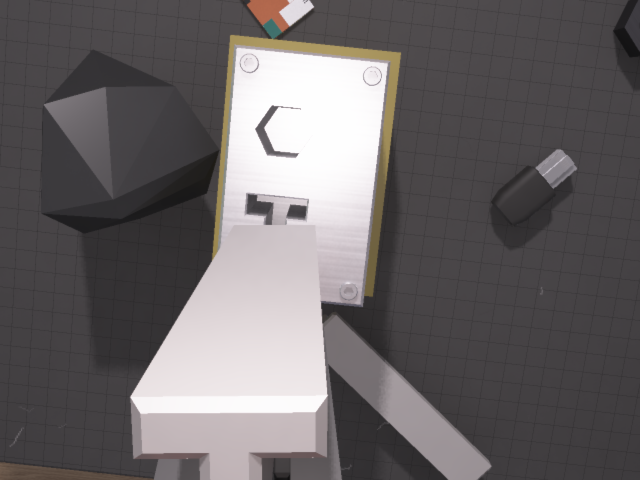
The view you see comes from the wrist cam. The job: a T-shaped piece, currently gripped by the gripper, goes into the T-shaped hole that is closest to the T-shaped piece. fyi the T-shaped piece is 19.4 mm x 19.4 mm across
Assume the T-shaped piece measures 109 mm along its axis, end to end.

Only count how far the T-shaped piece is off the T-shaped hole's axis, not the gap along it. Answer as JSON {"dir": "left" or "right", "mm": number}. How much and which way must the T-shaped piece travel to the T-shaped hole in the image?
{"dir": "left", "mm": 4.0}
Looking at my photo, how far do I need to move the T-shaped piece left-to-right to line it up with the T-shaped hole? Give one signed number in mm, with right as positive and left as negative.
-4.0 mm
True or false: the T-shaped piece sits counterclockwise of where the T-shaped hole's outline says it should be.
True.
